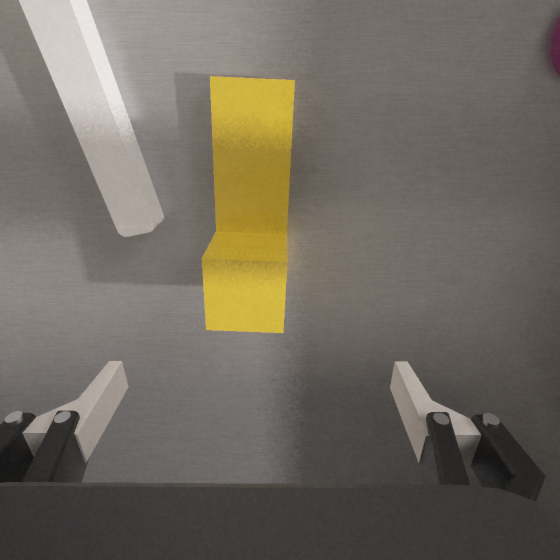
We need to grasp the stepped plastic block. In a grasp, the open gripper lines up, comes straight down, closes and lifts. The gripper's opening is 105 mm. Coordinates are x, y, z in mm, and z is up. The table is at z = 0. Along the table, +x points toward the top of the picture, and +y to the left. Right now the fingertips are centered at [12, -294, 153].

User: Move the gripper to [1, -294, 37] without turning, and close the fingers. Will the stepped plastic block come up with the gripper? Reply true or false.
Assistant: true
